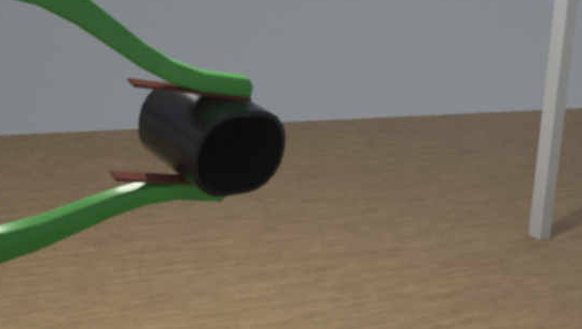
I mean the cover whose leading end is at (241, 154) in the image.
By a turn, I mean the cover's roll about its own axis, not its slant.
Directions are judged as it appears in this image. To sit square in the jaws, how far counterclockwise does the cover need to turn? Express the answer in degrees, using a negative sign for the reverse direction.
-6
